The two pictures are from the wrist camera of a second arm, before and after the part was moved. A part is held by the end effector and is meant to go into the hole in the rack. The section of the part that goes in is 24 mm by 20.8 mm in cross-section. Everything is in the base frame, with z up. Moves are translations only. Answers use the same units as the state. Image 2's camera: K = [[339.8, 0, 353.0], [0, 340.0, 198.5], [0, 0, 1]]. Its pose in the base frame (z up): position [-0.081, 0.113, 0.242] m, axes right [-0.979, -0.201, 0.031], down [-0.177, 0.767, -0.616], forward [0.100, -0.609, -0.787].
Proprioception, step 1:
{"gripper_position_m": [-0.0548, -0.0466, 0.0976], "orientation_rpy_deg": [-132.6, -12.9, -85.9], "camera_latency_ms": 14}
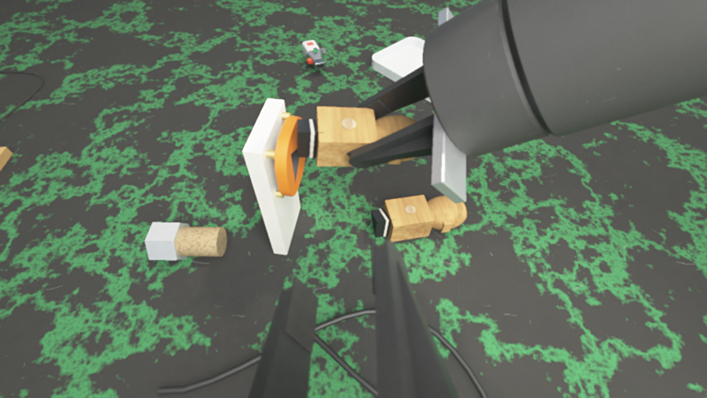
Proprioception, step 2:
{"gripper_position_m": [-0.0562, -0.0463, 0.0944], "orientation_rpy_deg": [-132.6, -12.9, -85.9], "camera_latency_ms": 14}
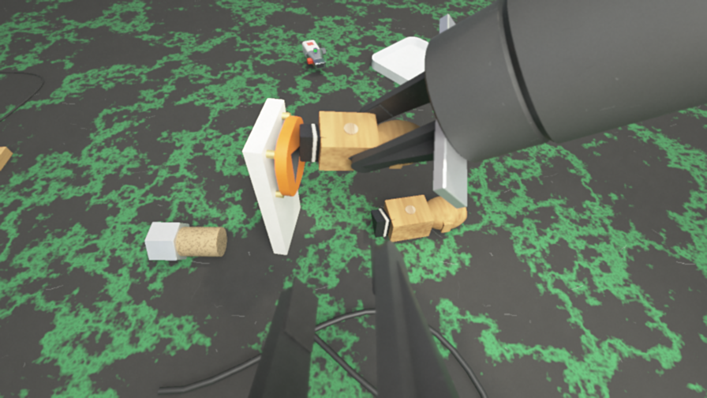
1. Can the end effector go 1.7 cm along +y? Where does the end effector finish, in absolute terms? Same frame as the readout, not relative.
[-0.0562, -0.0293, 0.0944]
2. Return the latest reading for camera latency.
14 ms
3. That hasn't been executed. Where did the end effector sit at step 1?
[-0.0548, -0.0466, 0.0976]
